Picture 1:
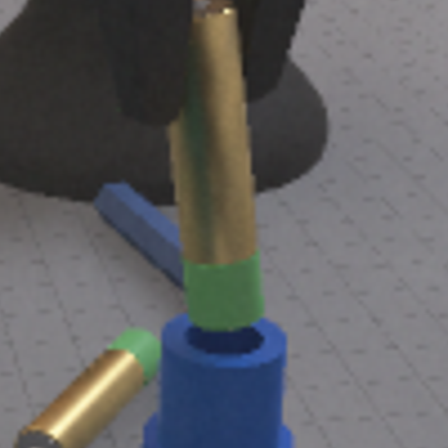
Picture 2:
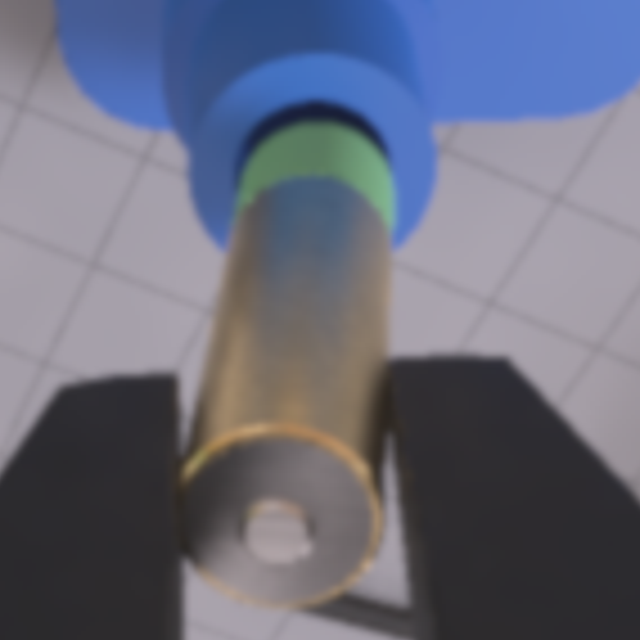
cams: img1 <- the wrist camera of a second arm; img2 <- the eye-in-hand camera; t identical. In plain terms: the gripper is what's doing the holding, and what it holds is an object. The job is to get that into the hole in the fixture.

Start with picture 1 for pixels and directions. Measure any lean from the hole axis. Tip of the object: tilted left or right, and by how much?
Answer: Right by 8°
